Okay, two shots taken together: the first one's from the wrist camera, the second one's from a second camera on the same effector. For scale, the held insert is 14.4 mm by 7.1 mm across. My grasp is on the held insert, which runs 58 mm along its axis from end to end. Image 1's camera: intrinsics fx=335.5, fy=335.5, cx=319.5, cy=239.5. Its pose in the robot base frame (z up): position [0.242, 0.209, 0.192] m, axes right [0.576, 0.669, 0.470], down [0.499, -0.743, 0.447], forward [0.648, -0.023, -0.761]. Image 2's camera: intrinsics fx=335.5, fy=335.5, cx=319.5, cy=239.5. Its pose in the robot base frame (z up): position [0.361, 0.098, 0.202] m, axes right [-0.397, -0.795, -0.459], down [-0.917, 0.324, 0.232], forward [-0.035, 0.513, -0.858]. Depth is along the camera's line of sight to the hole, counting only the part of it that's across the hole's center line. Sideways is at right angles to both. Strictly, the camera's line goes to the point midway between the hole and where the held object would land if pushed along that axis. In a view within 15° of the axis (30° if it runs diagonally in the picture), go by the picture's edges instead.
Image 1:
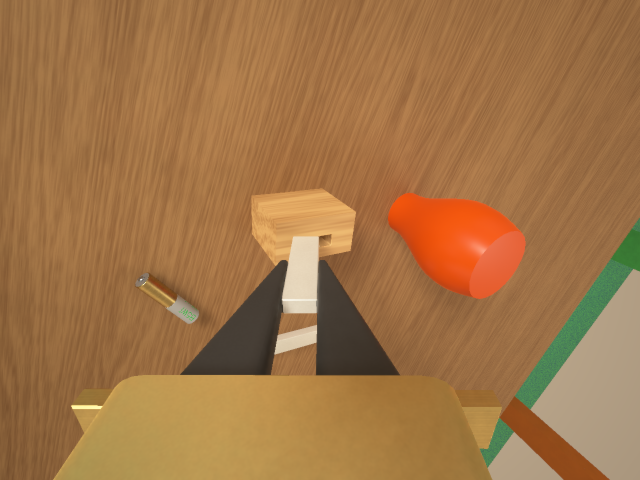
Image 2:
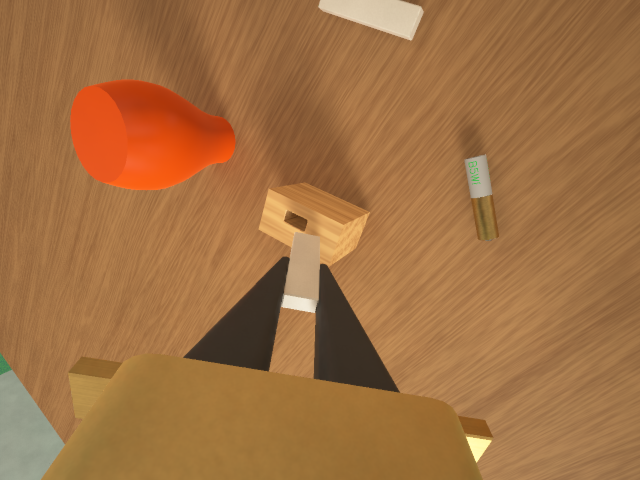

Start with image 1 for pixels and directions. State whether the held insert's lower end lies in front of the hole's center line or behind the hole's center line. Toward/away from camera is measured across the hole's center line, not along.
In front
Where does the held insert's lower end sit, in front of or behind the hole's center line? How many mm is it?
11.8 mm in front
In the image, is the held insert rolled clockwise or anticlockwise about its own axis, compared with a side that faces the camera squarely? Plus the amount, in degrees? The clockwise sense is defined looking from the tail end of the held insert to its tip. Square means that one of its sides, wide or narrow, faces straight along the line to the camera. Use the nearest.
7° anticlockwise
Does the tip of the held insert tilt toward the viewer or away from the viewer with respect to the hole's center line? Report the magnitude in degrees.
22° away
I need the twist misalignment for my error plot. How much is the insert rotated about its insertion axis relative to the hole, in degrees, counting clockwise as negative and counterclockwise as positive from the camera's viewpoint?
4°
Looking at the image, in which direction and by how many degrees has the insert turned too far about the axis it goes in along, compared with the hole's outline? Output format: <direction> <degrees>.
counterclockwise 4
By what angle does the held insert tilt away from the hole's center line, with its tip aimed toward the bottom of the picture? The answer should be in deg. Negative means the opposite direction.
-19
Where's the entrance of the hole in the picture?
(320, 241)
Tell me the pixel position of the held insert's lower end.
(306, 241)
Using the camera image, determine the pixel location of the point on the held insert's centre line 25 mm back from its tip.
(303, 264)
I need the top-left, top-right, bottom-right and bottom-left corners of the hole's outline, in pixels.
(310, 238), (332, 234), (330, 245), (309, 249)
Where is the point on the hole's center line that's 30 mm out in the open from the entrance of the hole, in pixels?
(348, 267)
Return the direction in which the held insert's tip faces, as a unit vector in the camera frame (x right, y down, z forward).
[0.01, -0.44, 0.90]
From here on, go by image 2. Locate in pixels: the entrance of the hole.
(295, 220)
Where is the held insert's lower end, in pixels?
(306, 239)
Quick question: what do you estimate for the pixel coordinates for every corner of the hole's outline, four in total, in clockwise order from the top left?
(286, 209), (307, 220), (304, 232), (283, 221)
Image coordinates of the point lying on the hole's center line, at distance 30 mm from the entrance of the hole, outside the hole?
(263, 231)
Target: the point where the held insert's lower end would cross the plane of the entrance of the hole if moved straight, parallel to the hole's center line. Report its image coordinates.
(310, 237)
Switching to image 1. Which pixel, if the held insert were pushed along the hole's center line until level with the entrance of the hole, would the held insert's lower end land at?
(302, 237)
